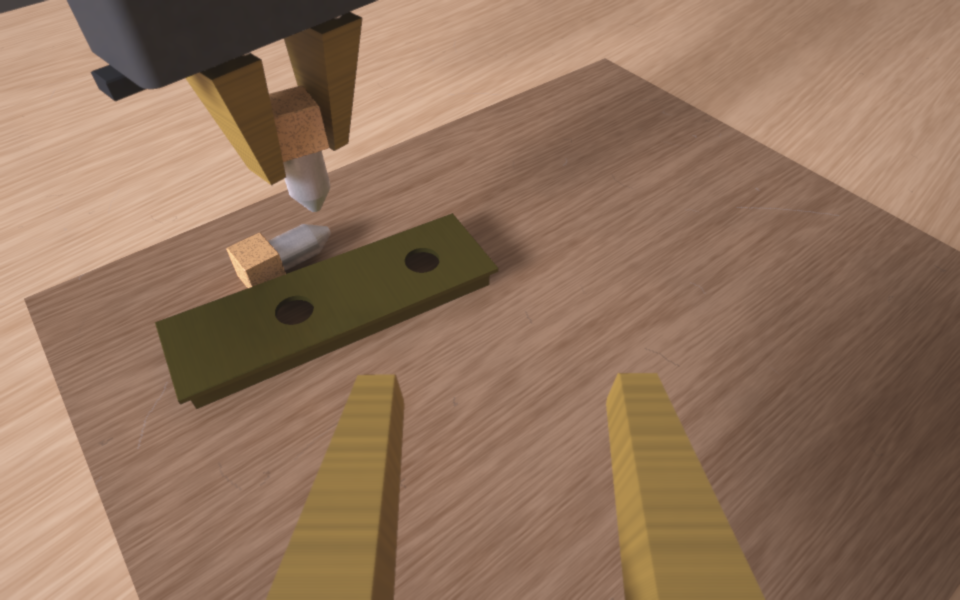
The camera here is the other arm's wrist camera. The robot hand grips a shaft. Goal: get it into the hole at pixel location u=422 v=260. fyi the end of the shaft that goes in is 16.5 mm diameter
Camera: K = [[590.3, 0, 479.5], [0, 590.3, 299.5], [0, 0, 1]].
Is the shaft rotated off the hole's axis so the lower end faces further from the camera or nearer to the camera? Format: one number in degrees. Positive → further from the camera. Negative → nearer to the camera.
-4
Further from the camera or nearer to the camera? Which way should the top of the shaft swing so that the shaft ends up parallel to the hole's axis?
Nearer
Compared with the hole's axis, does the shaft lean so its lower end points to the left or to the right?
Right
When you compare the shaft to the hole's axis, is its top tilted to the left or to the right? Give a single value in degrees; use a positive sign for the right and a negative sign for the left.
-2
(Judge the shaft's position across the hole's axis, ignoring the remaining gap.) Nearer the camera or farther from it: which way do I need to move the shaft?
Farther from it.
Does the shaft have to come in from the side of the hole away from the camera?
No
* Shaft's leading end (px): (315, 208)
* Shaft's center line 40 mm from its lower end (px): (290, 120)
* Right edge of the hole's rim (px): (439, 257)
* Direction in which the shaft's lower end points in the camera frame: [0.03, 0.70, 0.72]
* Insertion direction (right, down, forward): [-0.02, 0.65, 0.76]
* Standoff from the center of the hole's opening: 40 mm
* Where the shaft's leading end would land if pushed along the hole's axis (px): (332, 275)
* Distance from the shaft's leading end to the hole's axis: 43 mm
